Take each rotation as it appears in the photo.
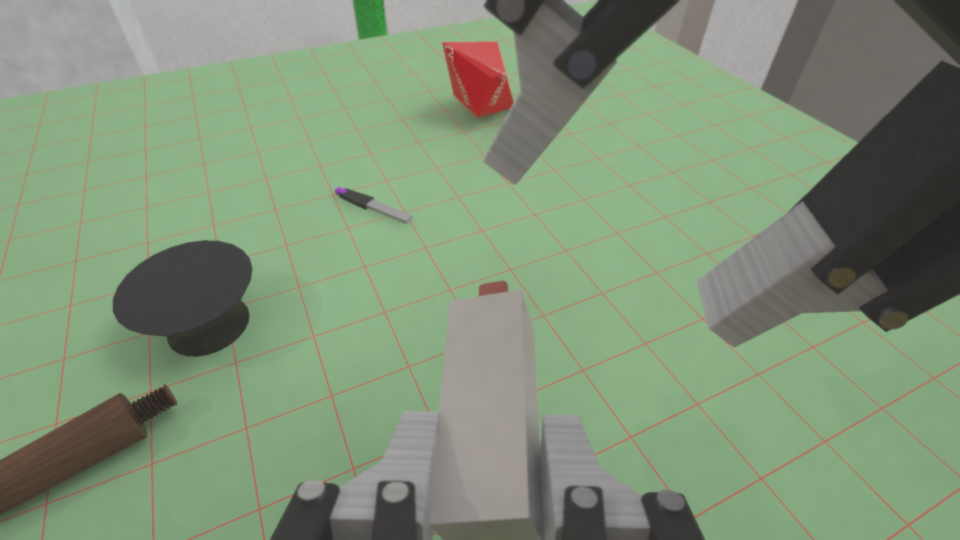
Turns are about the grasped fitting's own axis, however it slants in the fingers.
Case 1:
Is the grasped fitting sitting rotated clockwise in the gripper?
no
